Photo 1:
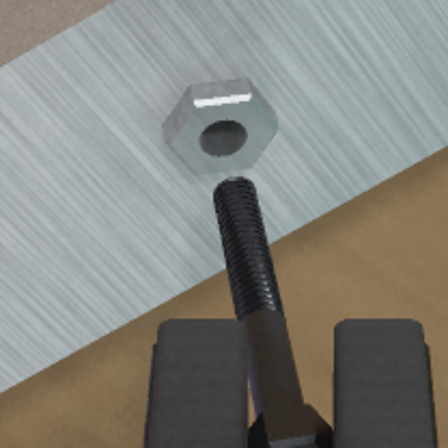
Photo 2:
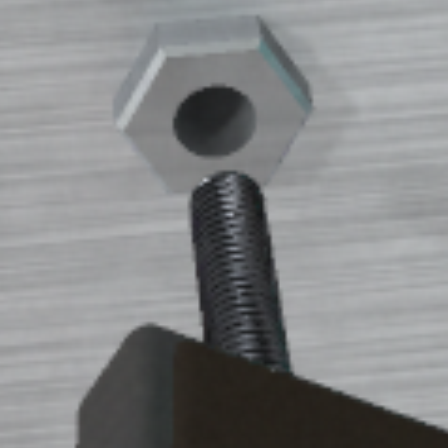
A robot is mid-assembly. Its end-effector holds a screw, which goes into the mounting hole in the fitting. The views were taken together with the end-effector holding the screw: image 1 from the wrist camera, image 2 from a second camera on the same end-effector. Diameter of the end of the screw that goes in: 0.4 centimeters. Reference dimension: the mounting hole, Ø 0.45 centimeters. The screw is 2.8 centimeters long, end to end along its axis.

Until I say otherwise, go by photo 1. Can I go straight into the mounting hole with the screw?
Yes. It's lined up and straight, so slide it straight in.
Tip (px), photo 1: (234, 191)
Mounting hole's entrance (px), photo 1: (223, 138)
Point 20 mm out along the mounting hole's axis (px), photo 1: (260, 314)
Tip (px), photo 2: (226, 201)
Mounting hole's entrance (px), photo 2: (215, 121)
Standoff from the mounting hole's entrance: 6.6 mm
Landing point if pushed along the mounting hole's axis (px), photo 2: (214, 122)
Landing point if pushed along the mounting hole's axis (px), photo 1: (222, 138)

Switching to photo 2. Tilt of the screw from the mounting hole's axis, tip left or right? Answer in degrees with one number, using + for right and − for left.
0
